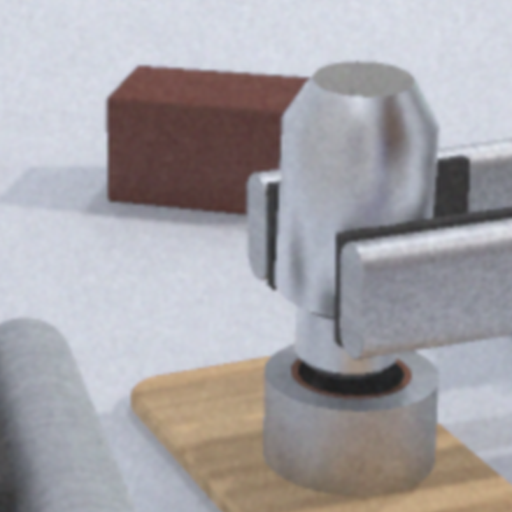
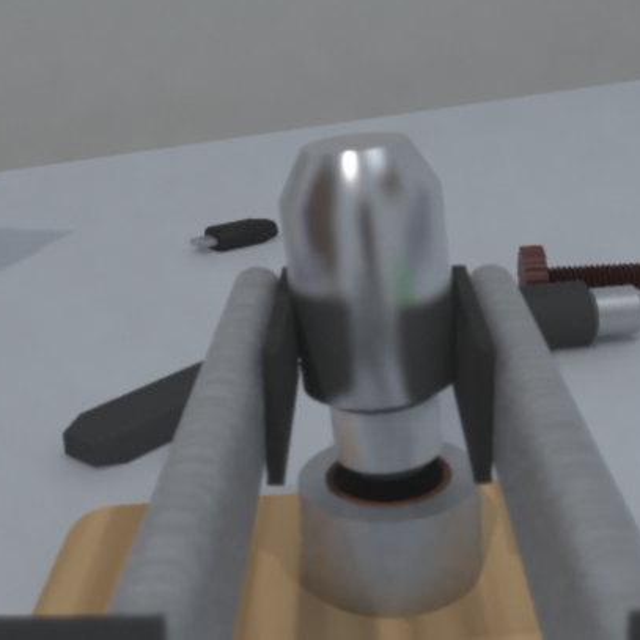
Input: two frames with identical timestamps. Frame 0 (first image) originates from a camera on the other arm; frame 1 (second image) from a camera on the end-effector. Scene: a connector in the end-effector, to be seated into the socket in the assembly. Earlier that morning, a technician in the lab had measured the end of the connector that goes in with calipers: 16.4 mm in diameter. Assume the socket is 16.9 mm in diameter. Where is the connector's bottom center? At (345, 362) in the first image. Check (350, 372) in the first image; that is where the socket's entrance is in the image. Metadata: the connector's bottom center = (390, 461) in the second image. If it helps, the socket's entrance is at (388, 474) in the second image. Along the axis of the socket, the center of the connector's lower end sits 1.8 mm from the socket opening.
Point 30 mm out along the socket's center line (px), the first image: (356, 200)
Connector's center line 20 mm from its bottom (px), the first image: (352, 250)
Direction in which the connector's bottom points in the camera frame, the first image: [0.05, 0.91, 0.42]
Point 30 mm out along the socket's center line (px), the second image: (378, 284)
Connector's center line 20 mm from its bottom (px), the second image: (376, 337)
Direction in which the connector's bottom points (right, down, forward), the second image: [0.11, 0.96, 0.24]
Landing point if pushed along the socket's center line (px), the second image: (391, 472)
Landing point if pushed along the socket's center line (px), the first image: (345, 372)
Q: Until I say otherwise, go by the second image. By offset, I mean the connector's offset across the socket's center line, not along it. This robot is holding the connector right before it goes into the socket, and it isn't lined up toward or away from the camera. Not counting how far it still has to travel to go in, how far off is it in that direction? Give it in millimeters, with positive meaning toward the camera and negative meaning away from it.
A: -0.8 mm
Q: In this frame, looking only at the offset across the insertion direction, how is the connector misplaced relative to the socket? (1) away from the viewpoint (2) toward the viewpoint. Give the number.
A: 1
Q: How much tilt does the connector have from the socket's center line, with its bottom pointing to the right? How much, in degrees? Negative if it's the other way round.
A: 3
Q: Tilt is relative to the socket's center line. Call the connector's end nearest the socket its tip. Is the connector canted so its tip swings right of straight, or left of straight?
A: Right
